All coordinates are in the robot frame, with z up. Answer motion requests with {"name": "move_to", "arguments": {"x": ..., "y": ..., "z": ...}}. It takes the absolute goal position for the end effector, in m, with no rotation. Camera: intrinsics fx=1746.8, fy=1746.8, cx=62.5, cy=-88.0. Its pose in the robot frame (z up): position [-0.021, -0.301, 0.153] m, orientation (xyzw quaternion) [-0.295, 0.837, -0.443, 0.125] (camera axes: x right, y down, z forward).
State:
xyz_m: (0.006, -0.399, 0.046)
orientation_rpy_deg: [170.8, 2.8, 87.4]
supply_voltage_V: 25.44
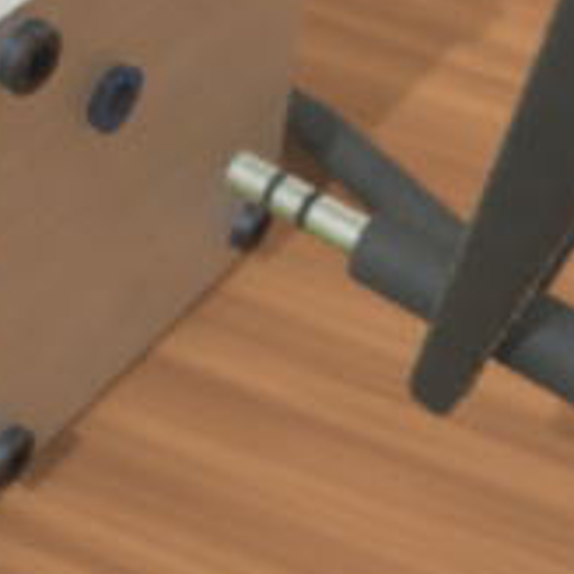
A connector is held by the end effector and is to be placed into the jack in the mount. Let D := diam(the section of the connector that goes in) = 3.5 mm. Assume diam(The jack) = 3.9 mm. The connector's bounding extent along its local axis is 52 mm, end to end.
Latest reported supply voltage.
25.44 V
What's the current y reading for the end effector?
-0.399 m
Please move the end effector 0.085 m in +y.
{"name": "move_to", "arguments": {"x": 0.006, "y": -0.314, "z": 0.046}}
